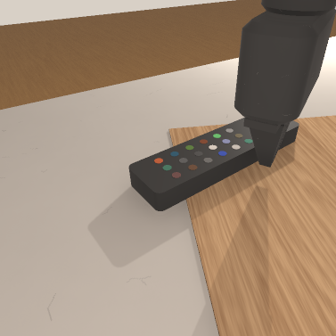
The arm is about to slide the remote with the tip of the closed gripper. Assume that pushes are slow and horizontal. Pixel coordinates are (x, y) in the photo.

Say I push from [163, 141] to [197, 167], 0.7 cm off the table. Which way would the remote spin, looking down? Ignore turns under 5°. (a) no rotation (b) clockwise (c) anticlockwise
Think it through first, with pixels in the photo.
In the photo, it goes mostly right.
The center of mass is at [222, 151].
The push's line passes below the center of mass.
Pushing right, below the center of mass, turns it counterclockwise.
Answer: c
